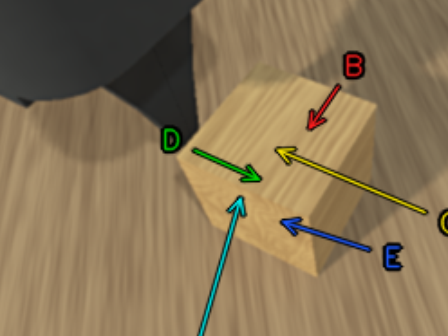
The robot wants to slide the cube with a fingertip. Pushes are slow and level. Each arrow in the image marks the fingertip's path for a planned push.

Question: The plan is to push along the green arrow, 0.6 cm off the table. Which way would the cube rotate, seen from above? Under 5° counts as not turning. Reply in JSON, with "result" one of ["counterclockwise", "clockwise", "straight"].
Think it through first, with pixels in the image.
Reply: The push goes from [194, 150] to [258, 179].
In the image, it goes mostly right.
The center of mass is at [287, 169]. Projected to the push's height, it's at [292, 194].
The push's line passes through the center of mass.
Pushing right, through the center of mass, slides it with almost no turn.
Answer: {"result": "straight"}
